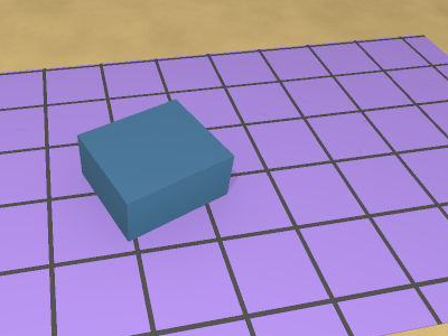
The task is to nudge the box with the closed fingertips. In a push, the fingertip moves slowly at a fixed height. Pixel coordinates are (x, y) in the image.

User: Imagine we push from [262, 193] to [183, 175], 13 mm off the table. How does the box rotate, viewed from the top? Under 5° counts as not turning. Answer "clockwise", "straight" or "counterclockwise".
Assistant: counterclockwise
